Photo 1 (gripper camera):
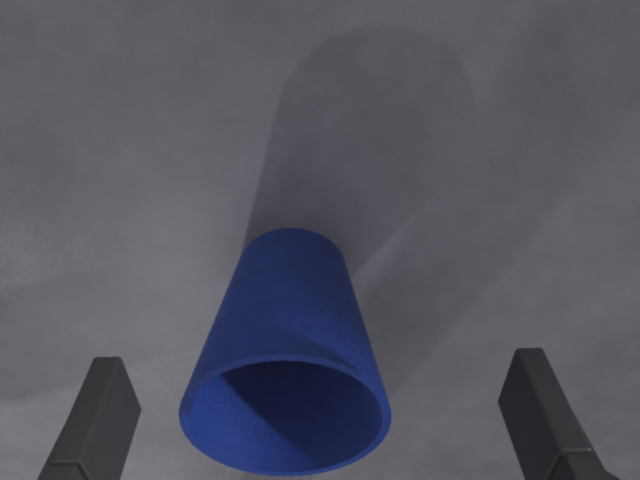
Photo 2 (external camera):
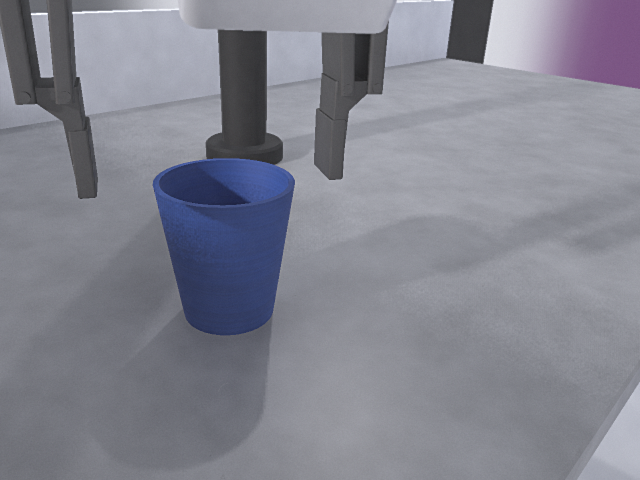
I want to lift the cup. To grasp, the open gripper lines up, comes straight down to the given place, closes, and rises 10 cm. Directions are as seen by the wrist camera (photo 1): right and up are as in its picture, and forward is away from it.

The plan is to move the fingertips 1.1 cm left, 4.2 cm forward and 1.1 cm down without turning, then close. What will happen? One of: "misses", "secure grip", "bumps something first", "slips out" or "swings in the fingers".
secure grip
